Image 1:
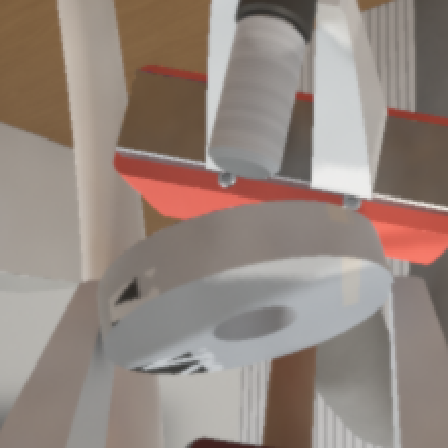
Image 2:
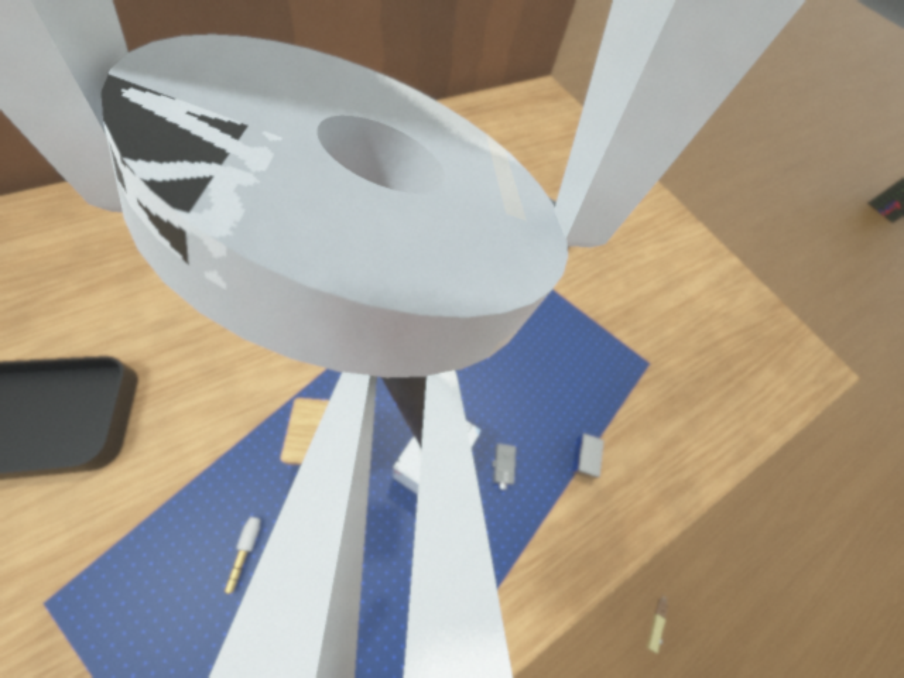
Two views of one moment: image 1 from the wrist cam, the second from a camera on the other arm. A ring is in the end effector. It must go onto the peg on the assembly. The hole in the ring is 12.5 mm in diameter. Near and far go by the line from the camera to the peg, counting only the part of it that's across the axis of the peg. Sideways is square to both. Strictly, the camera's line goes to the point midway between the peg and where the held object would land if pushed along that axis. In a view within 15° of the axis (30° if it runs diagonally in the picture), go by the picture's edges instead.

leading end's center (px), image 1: (244, 275)
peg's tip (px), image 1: (242, 168)
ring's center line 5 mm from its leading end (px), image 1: (252, 305)
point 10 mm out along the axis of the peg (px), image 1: (227, 233)
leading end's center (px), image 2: (364, 220)
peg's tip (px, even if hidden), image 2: (371, 276)
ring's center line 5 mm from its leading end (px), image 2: (376, 179)
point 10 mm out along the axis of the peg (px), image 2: (352, 229)
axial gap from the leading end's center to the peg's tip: 15.1 mm
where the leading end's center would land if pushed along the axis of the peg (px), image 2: (390, 296)
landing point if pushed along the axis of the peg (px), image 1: (265, 179)
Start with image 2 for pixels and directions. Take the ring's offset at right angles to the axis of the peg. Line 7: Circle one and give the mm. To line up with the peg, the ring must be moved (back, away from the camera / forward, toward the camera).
Back, away from the camera, 4.4 mm
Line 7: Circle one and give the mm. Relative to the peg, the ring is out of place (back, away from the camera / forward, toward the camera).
Forward, toward the camera, 4.4 mm
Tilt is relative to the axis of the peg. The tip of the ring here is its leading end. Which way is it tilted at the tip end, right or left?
left
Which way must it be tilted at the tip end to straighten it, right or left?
right
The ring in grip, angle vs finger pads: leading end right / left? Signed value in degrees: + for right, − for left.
-16
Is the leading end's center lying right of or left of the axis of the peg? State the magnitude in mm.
1.6 mm right
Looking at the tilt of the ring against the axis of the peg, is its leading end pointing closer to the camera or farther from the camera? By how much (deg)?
4° closer
